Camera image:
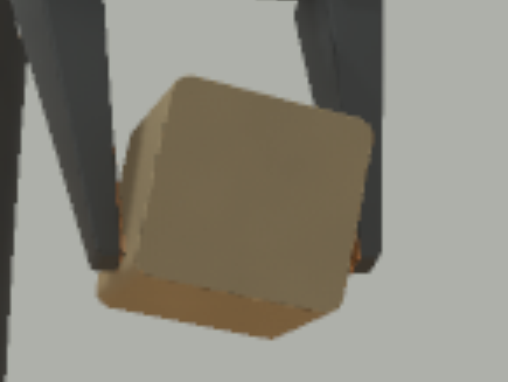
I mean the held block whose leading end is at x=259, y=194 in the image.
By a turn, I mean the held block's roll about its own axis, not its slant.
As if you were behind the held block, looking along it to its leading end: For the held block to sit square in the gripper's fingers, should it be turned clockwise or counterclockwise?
Clockwise
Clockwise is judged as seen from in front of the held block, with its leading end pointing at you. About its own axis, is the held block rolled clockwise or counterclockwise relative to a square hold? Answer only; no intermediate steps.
Clockwise
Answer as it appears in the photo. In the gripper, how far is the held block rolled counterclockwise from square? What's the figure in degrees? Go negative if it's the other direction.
-12
